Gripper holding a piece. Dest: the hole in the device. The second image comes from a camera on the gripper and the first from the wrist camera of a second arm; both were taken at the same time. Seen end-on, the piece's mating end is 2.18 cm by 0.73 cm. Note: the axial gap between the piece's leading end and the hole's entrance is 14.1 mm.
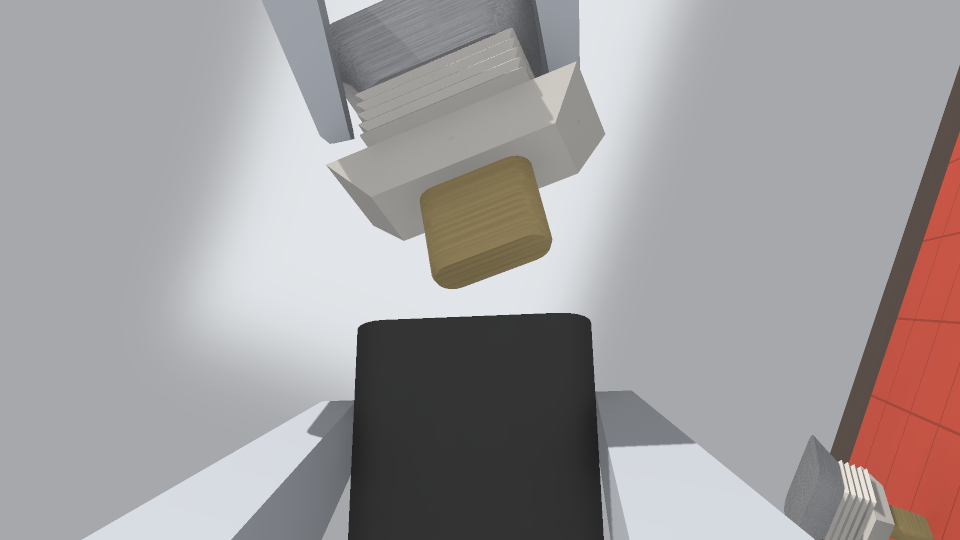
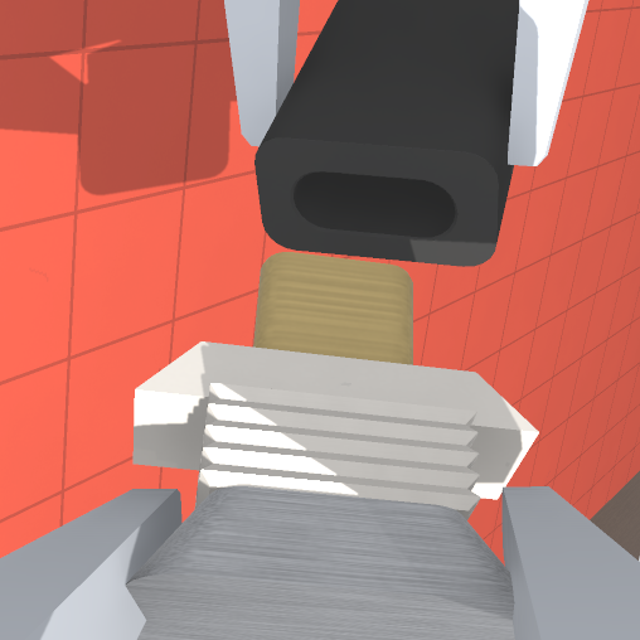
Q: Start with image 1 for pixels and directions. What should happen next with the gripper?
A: Swing the piece's tail end 9° right and 16° to the near side, pivoting on its tip. Roll it 15° counterclockwise, as seen from its tail end. Shift the piece 2 mm left and 2 mm to the near side. Then push it straight in.

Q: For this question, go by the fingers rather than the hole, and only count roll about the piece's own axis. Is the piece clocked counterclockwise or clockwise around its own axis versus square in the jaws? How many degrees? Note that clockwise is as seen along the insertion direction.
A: 14° clockwise

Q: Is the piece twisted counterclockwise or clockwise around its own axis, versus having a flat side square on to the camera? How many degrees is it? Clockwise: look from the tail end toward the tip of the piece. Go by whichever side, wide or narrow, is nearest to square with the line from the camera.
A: 13° clockwise
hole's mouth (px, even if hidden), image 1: (479, 338)
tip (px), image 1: (492, 262)
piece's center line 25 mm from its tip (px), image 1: (470, 160)
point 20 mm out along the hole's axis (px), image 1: (478, 226)
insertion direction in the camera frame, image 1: [0.01, 0.92, -0.38]
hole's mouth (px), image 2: (372, 206)
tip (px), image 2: (337, 272)
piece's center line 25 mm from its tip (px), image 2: (330, 428)
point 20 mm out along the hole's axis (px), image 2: (341, 290)
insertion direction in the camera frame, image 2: [0.22, -0.63, 0.75]
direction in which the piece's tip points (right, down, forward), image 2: [0.02, -0.82, 0.58]
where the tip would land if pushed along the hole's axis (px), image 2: (359, 215)
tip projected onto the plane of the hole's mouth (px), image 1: (493, 341)

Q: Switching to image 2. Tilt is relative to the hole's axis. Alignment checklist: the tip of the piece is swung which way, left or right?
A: left

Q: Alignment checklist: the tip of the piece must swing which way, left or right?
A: right
